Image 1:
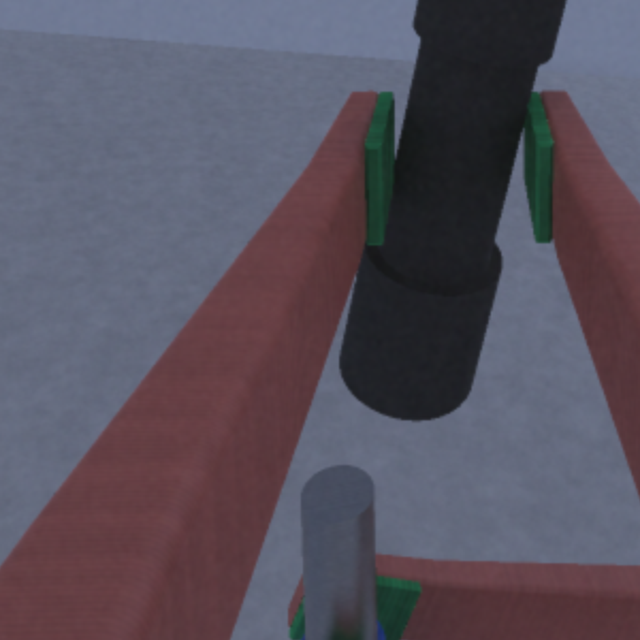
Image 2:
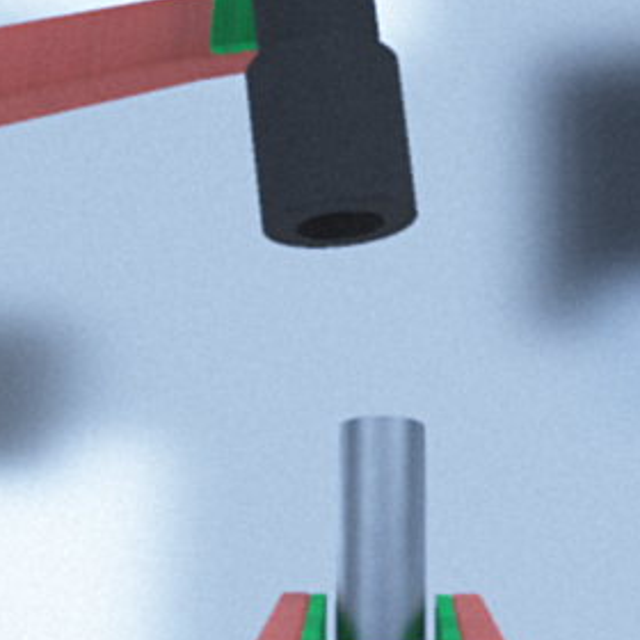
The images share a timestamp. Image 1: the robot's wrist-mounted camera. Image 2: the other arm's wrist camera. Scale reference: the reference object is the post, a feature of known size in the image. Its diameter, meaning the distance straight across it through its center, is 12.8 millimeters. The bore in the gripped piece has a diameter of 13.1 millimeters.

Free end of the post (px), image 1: (337, 492)
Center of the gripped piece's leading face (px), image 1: (406, 367)
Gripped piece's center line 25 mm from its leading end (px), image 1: (436, 238)
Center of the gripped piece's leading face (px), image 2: (340, 226)
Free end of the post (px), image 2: (382, 427)
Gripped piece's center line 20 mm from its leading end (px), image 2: (324, 92)
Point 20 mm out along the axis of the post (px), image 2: (383, 301)
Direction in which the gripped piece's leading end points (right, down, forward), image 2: [0.12, 0.99, -0.08]
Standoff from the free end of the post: 27 mm
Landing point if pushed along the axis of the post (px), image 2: (336, 404)
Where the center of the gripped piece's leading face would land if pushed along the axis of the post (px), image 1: (408, 508)

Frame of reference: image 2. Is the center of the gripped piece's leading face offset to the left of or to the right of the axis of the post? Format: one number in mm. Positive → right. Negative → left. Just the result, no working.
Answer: -7

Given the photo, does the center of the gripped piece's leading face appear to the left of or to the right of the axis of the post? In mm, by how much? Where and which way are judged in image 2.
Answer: 7 mm left

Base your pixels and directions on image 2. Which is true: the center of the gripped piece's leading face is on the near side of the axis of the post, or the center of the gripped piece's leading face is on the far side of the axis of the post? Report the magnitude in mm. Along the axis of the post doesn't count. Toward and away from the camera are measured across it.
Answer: 11 mm to the near side

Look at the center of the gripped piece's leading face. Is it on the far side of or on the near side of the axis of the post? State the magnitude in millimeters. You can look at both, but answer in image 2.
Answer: 11 mm to the near side

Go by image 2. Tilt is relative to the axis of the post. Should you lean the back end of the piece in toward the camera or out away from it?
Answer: away

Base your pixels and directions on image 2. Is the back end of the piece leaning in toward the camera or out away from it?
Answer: toward

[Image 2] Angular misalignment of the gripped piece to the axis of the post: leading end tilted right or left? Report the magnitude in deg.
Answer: 8° right

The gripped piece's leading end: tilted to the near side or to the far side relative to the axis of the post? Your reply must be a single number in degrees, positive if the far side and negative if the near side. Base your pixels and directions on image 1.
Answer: +6

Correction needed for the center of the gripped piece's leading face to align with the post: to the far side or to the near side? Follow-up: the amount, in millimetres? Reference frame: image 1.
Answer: 5 mm to the far side

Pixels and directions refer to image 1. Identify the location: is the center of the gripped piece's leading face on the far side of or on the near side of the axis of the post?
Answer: Near side
